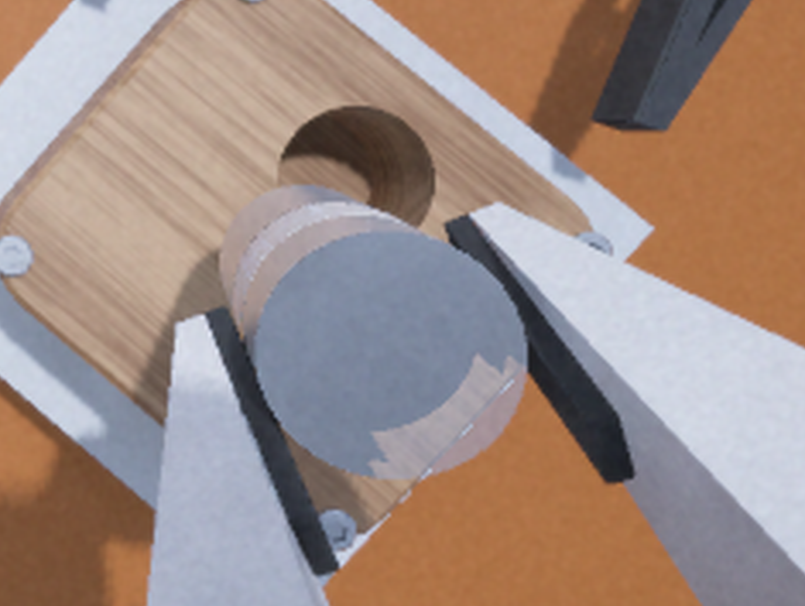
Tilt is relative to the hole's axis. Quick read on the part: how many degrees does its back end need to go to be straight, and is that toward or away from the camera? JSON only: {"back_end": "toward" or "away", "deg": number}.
{"back_end": "away", "deg": 9}
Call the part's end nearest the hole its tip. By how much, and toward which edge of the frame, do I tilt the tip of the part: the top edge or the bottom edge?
4° toward the bottom edge
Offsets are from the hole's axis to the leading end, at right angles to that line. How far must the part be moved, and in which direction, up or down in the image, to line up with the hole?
13.2 mm up
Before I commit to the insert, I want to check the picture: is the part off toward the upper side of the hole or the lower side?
It's off toward the lower side in the picture.
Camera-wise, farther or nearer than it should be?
Nearer
